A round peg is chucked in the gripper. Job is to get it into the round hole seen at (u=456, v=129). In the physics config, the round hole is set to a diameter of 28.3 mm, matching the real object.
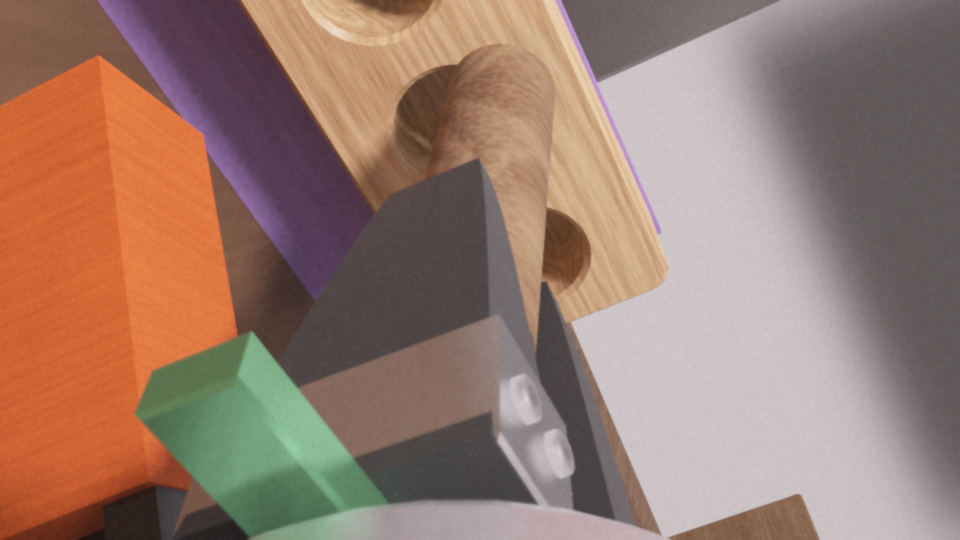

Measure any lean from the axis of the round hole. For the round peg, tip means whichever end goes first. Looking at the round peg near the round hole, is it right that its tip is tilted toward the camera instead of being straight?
Yes
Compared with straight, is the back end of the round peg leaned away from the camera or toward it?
Away from the camera
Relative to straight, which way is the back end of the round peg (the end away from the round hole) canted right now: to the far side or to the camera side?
Far side
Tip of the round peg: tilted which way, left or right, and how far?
8.1° to the right
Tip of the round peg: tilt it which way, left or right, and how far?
8.1° to the left
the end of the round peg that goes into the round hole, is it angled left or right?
right
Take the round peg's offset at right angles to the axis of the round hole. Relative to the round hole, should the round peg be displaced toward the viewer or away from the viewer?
Away from the viewer
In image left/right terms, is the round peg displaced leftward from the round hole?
No
